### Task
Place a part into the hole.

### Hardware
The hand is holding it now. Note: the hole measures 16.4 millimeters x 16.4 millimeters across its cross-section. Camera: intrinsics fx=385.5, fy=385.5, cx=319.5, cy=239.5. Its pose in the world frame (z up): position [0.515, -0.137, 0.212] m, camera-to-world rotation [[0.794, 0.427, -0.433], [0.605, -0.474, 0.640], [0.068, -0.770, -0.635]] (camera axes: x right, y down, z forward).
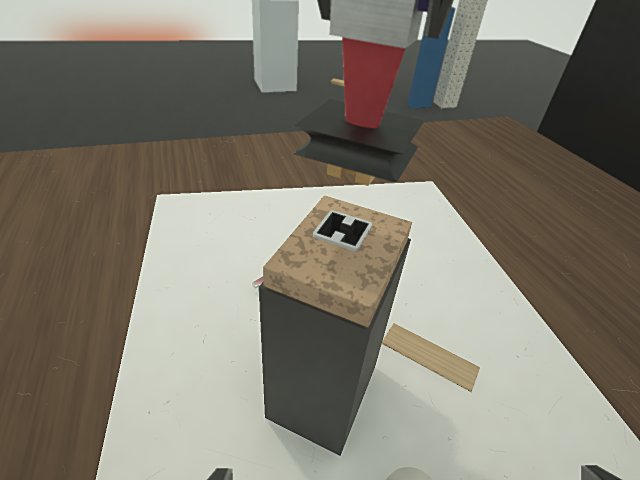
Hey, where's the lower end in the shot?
(355, 171)

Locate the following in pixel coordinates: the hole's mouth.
(343, 228)

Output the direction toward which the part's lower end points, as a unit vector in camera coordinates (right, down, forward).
[-0.07, 0.77, 0.63]

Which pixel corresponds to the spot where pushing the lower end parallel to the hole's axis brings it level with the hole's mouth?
(346, 234)

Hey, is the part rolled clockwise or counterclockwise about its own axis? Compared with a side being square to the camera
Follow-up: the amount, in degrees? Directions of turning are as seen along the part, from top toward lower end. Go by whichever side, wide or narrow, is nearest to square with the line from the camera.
Clockwise, 16°

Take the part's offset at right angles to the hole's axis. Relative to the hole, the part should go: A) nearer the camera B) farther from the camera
B

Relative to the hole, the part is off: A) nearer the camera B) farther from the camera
A

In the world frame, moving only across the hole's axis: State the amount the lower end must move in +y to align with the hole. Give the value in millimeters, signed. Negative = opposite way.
2.7

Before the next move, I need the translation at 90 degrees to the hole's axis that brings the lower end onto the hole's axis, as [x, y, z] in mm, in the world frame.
[-3.3, 2.7, 0.0]

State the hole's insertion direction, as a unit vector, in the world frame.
[0.00, 0.00, -1.00]

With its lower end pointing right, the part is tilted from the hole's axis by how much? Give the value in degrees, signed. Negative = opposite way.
0

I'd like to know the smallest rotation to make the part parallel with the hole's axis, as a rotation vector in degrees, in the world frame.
[0, 0, 0]

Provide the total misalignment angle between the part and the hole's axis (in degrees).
0°
